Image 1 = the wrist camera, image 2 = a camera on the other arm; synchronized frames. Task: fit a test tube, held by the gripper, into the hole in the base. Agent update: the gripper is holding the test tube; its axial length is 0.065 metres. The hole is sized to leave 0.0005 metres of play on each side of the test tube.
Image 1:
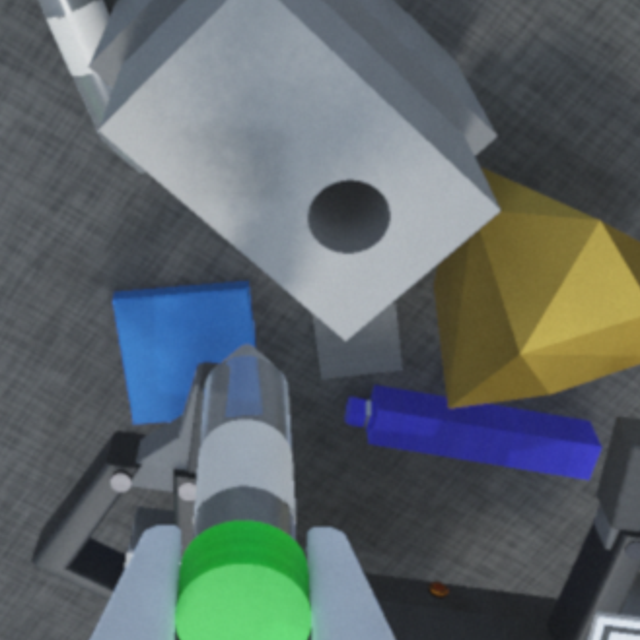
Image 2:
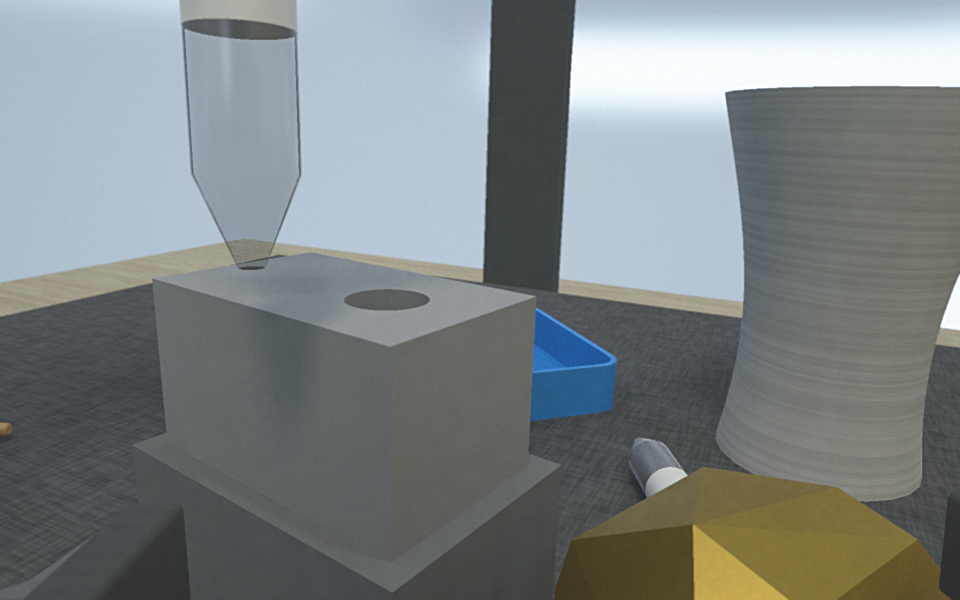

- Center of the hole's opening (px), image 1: (349, 217)
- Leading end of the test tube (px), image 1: (246, 352)
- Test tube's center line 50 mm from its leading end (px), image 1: (244, 537)
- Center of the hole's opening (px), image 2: (387, 299)
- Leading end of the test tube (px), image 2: (251, 268)
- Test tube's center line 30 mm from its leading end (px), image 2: (241, 46)
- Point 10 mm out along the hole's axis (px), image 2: (386, 245)
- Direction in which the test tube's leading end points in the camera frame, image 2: [-0.02, 0.98, 0.19]
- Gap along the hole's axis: 10.6 mm
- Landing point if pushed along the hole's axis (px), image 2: (255, 339)
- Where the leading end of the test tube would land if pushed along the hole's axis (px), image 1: (247, 321)

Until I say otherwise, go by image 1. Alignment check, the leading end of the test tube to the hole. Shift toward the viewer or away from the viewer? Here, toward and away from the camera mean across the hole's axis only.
Toward

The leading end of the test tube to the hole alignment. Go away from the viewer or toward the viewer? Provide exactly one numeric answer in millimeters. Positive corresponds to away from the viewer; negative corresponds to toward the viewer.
-21.2

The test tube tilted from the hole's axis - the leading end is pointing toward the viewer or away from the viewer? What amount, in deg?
Away, 3°

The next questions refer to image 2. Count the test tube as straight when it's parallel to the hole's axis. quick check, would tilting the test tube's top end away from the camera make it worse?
yes

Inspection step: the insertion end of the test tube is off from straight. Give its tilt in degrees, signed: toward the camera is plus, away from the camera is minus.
3°
